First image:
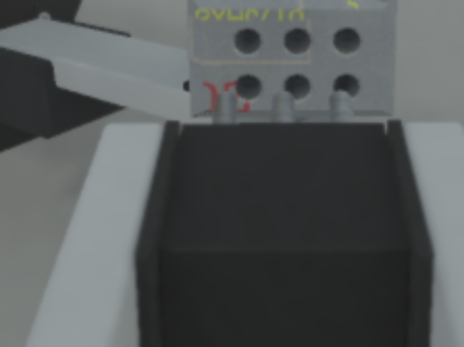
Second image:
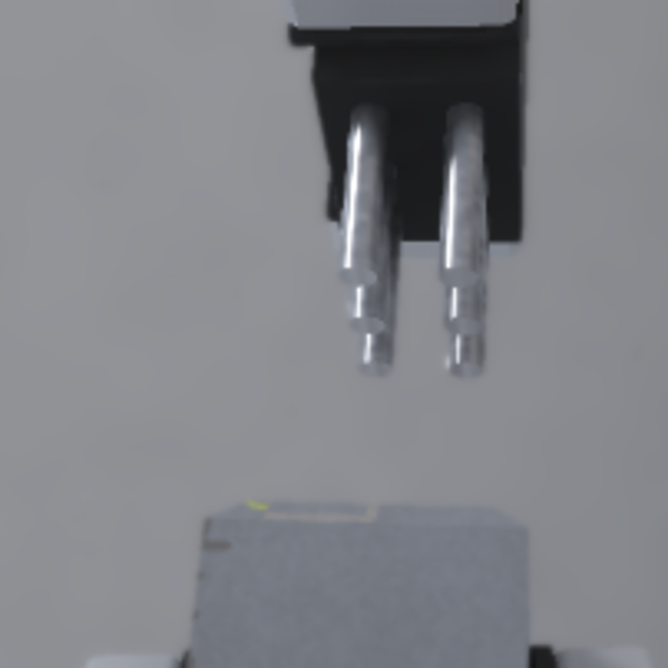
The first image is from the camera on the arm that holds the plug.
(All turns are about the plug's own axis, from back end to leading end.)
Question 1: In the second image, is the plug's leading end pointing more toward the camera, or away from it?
toward
